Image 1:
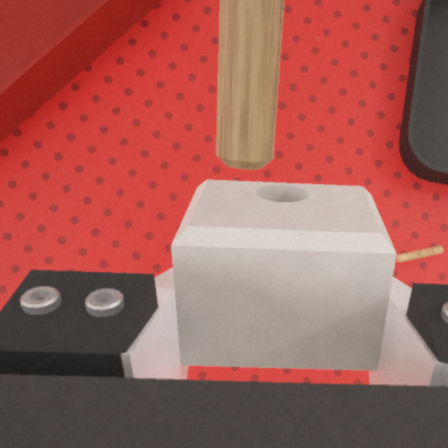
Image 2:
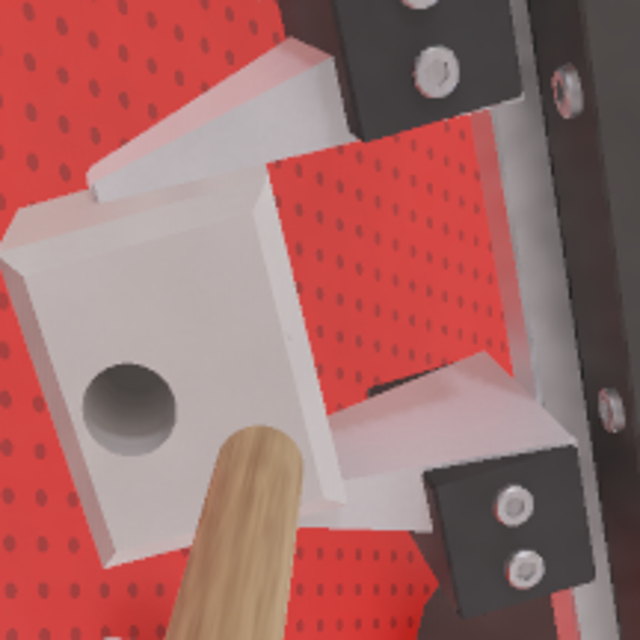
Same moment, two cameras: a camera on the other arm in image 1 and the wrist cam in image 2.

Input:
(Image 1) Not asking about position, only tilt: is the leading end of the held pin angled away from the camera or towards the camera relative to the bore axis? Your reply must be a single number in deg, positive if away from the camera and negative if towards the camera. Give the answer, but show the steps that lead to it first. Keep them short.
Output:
If it were straight, the held pin would be seen about 74° from end-on
It's seen about 79° from end-on
Its rear end leans 79 - 74 = 5° away from the camera, so its leading end points towards the camera
=> -5
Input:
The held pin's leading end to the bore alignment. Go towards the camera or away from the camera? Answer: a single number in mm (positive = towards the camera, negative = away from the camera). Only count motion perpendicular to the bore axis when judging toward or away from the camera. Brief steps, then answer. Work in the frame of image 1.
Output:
Image 1: leading end at [244, 165], bore at [282, 193]
Image 2: leading end at [260, 464], bore at [129, 410]
Let g be the gap along the axis, d the offset away from image 1's camera, and s the offset to the right in image 1
s ≈ -6.7 mm
In image 1 it looks 4.0 mm out along the axis: 0.95 g + 0.32 d + 0.01 s = 4.0
In image 2 it looks 14.0 mm across the axis (right is positive): -0.9 d - 0.43 s = 14.0
Solving: g = 8.4 mm, d = -12.4 mm
=> -12.4
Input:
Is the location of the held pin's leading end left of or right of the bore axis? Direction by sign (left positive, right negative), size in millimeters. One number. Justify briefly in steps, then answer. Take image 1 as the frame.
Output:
Leading end at [244, 165], bore at [282, 193]
Gap along the axis ≈ 8.5 mm
Pushed straight in, it lands at [244, 215]
Its miss has a component of 37.7 px left
Scale that way ≈ 5.59 px/mm
Offset = 37.7 / 5.59 = 6.7 mm
=> +6.7
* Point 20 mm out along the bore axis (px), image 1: [286, 79]
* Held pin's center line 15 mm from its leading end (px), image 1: [249, 63]
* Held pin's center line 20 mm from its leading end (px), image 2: [246, 533]
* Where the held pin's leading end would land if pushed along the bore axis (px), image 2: [258, 437]
